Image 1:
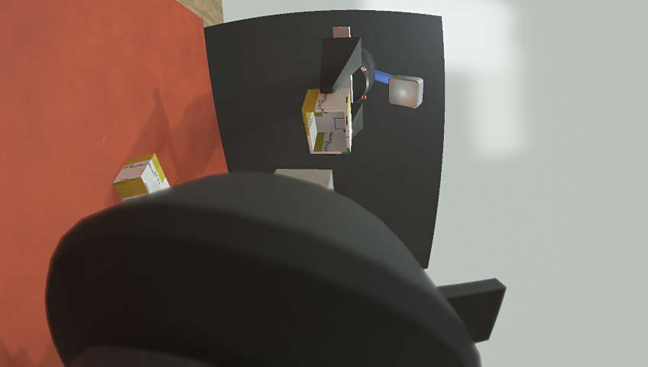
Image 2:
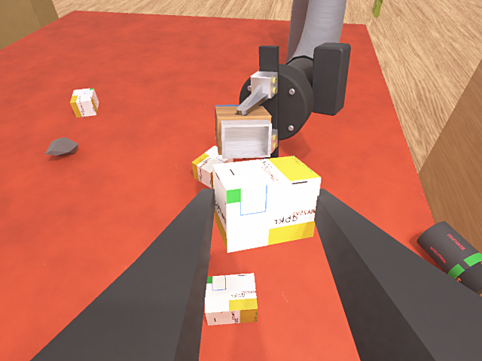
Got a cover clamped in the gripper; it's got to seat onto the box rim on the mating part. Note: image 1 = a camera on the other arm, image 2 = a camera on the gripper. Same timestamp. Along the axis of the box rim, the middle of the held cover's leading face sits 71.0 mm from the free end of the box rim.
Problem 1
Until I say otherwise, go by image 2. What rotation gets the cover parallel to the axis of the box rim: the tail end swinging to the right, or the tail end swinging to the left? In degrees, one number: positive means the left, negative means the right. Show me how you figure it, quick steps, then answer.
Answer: Leading end at (253, 188)
20 mm back along its center line: (268, 208)
If it were straight, that would be at (260, 208)
The difference has a component of 7.4 px to the right
At about 2.29 px/mm, that's 7.4 / 2.29 = 3.2 mm
Its tail end leans asin(3.2 / 20) = 9° that way, so its leading end points to the left
=> 9
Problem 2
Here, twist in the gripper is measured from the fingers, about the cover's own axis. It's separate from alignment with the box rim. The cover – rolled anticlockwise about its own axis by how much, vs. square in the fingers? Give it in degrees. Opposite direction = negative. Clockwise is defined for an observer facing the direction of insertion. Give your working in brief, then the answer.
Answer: Across its leading end, its midline runs from (213, 193) to (291, 183)
Square in the fingers, that would run from (213, 193) to (291, 183)
So it's rolled about 0°
=> 0
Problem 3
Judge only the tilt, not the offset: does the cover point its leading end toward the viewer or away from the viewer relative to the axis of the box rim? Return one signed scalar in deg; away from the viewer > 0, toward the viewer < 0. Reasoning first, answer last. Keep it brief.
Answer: If it were straight, the cover would be seen about 28° from end-on
It's seen about 33° from end-on
Its tail end leans 33 - 28 = 5° away from the viewer, so its leading end points toward the viewer
=> -5
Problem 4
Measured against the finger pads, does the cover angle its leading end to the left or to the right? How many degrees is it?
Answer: left, 16 deg
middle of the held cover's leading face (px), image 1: (327, 133)
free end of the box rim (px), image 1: (308, 198)
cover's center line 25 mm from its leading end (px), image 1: (330, 112)
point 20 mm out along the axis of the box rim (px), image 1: (315, 172)
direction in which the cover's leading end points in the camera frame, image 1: [-0.11, 0.79, -0.60]
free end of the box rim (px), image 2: (246, 141)
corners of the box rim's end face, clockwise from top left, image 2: (221, 125), (272, 124), (270, 157), (222, 158)
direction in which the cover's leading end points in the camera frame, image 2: [-0.28, -0.42, 0.86]
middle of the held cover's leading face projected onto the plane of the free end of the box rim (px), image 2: (238, 143)
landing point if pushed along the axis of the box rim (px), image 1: (307, 207)
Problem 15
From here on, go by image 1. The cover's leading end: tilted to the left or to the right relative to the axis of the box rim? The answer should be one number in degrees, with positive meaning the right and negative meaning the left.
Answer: 4
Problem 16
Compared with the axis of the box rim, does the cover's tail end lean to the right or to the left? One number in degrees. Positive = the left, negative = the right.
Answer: 4
